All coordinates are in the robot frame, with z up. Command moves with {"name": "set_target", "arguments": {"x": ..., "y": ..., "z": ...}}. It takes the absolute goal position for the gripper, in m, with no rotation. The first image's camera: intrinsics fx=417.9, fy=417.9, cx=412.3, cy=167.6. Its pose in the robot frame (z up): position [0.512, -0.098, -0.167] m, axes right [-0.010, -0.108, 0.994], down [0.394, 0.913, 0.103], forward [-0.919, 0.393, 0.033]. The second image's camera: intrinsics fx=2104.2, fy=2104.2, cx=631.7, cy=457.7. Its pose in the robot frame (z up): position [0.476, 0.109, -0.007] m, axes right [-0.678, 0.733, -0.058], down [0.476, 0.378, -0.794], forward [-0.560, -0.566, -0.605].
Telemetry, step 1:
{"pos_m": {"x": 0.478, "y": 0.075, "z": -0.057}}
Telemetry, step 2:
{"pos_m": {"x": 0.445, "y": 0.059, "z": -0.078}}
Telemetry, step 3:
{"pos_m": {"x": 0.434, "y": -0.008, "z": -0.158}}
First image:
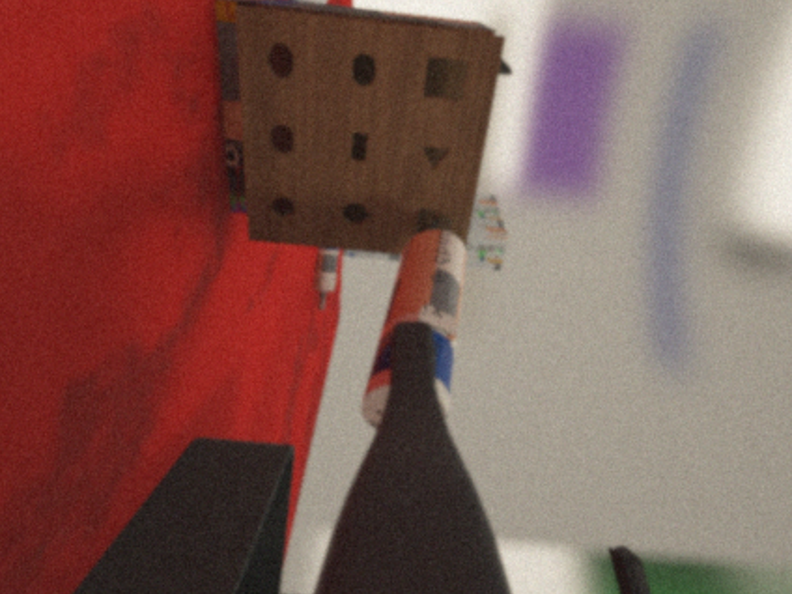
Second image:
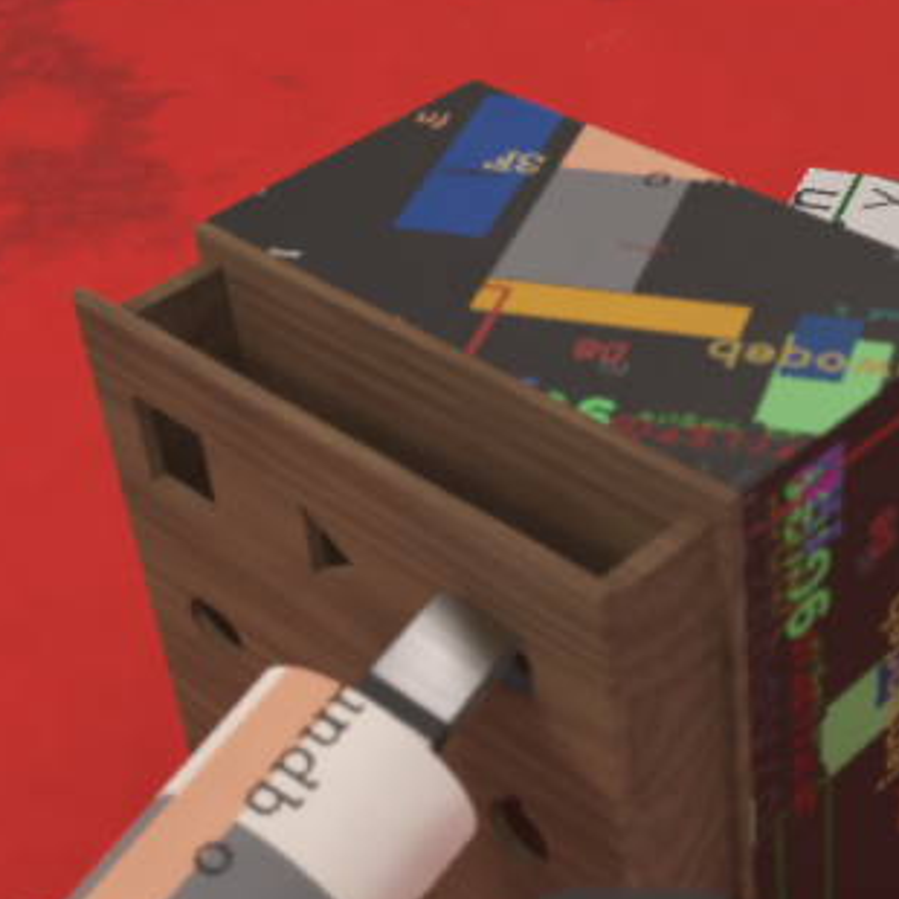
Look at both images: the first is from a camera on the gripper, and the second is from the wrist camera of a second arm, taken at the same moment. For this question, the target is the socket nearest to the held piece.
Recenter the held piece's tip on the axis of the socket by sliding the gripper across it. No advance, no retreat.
{"name": "set_target", "arguments": {"x": 0.434, "y": -0.008, "z": -0.163}}
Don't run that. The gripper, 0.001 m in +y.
{"name": "set_target", "arguments": {"x": 0.434, "y": -0.007, "z": -0.158}}
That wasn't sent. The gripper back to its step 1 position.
{"name": "set_target", "arguments": {"x": 0.478, "y": 0.075, "z": -0.057}}
